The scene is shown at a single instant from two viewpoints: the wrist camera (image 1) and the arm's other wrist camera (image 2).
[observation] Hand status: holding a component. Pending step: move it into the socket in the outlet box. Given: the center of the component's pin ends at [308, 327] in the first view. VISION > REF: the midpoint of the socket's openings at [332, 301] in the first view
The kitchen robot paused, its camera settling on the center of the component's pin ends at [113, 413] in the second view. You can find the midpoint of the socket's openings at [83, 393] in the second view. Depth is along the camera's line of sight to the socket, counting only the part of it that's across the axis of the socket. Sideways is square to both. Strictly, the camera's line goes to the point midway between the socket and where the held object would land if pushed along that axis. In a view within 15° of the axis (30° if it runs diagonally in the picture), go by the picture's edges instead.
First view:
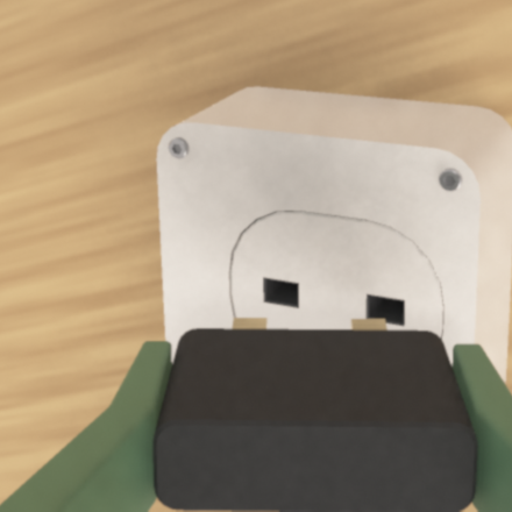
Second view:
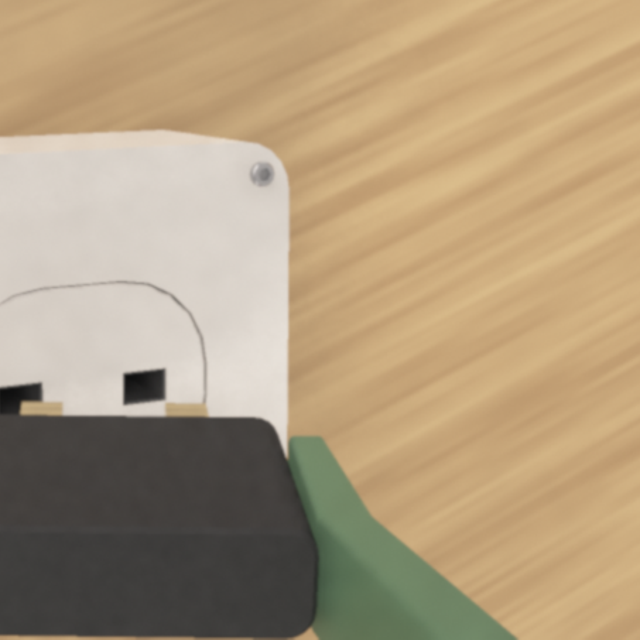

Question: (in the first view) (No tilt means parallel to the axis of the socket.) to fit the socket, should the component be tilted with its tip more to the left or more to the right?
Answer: right
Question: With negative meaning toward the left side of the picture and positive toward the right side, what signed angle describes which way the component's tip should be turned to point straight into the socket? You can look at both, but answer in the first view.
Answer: +15°
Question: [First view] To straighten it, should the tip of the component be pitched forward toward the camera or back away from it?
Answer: The tip should be pitched forward toward the camera.
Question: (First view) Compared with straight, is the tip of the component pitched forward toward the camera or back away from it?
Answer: The tip is pitched back away from the camera.
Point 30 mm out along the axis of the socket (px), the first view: [270, 368]
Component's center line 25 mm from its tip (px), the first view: [311, 381]
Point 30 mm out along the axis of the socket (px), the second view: [163, 444]
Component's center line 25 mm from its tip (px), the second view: [116, 479]
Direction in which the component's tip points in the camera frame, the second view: [0.02, -0.22, 0.97]
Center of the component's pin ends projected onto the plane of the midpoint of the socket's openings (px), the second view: [82, 394]
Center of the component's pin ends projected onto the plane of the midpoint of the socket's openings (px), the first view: [332, 301]
